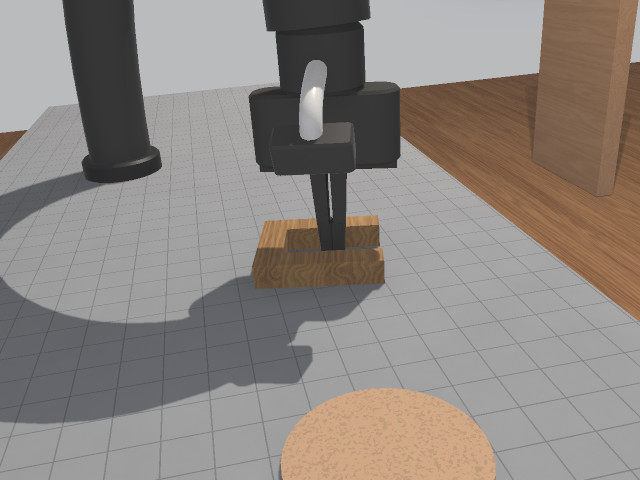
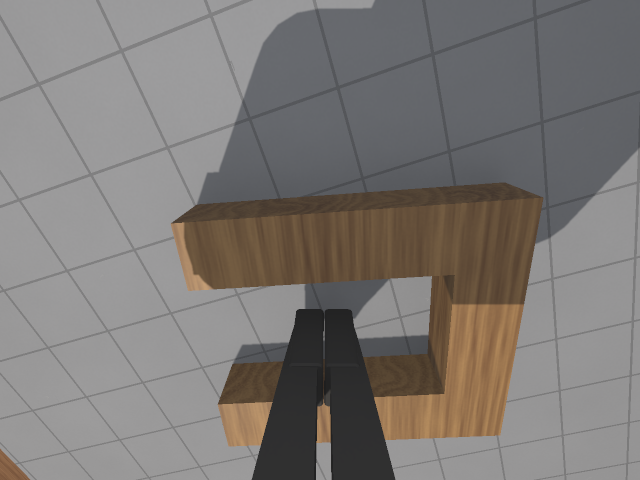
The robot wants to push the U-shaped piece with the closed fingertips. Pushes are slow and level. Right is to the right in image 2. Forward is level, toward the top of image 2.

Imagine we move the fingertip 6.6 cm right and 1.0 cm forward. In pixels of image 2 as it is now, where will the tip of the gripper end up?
[531, 303]

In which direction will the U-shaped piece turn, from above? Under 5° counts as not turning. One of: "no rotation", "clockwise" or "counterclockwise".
no rotation

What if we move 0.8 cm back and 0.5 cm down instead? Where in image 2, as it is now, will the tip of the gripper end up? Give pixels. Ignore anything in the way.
[323, 337]

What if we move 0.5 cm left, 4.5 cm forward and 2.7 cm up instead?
[301, 224]
